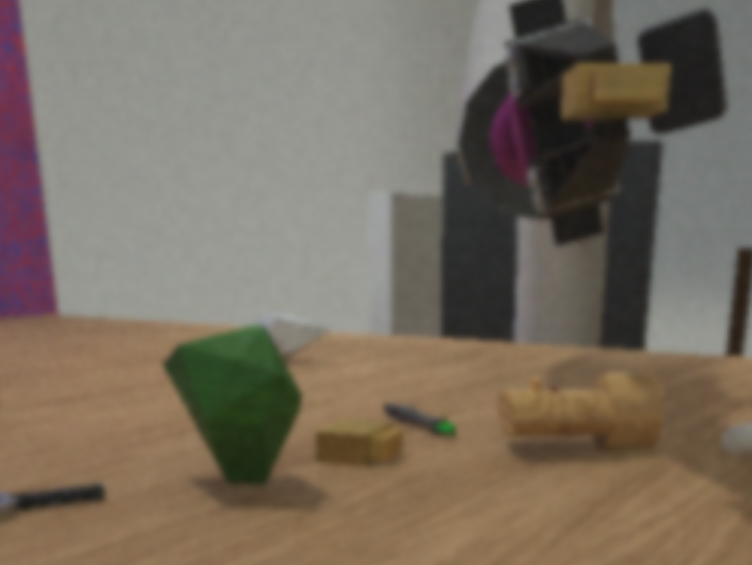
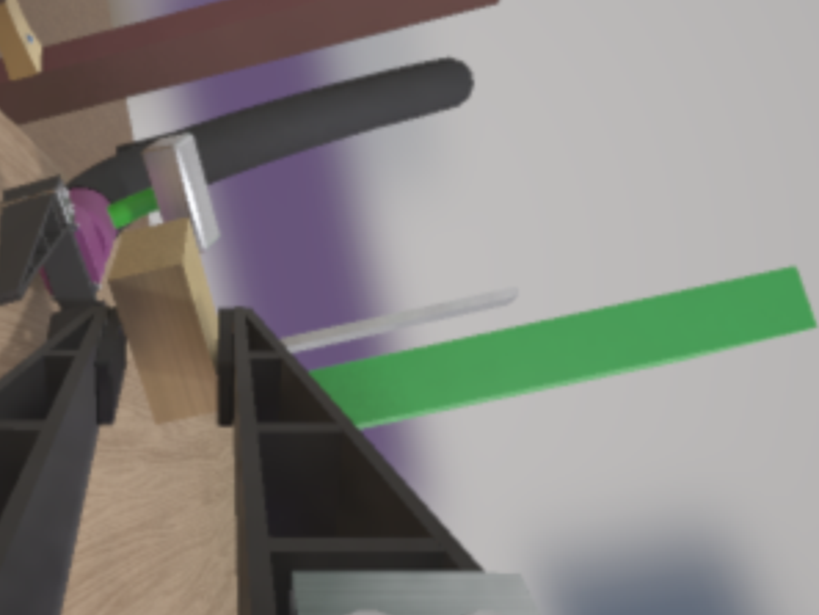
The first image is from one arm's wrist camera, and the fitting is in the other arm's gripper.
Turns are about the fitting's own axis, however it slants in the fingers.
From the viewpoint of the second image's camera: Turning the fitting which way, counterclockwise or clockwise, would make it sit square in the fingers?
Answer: clockwise

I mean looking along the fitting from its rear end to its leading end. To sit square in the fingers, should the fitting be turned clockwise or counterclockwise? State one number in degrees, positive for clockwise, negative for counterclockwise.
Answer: +15

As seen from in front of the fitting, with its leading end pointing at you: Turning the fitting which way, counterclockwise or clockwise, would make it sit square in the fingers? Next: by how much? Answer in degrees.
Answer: counterclockwise, 15 degrees

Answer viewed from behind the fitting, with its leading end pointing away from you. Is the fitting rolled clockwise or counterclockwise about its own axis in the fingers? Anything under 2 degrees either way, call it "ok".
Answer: counterclockwise
